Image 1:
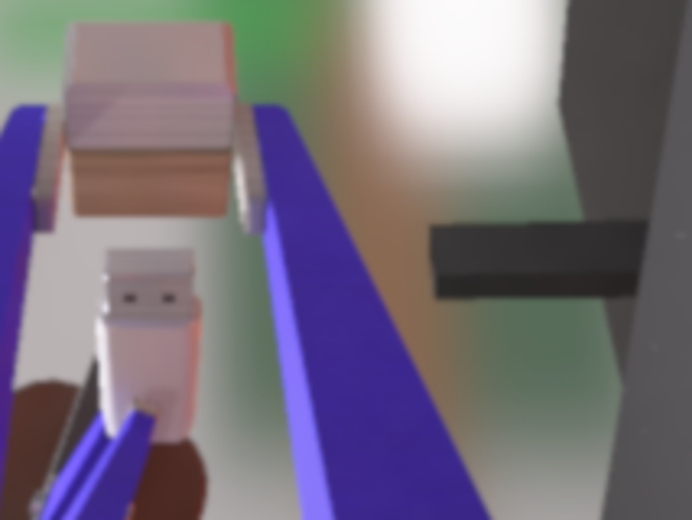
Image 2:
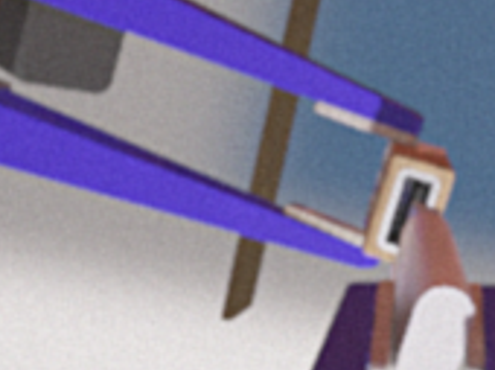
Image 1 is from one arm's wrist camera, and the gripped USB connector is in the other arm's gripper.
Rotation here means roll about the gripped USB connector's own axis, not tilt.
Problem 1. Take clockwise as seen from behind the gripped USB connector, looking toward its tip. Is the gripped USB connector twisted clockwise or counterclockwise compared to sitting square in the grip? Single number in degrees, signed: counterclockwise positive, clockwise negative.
-16.4
